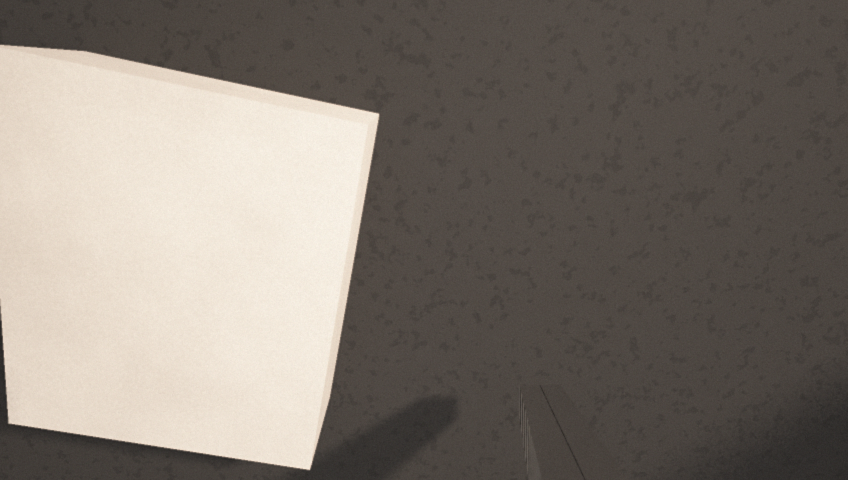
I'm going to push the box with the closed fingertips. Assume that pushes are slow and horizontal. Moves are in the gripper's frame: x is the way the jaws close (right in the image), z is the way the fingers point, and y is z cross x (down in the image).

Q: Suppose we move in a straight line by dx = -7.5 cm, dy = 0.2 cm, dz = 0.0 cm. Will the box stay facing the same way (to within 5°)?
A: No.

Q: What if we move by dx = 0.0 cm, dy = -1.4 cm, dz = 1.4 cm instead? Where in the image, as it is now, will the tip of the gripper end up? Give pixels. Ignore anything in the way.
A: [527, 324]

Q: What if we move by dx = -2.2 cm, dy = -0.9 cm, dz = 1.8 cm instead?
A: [450, 335]

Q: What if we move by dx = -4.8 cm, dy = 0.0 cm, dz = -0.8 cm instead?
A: [352, 426]
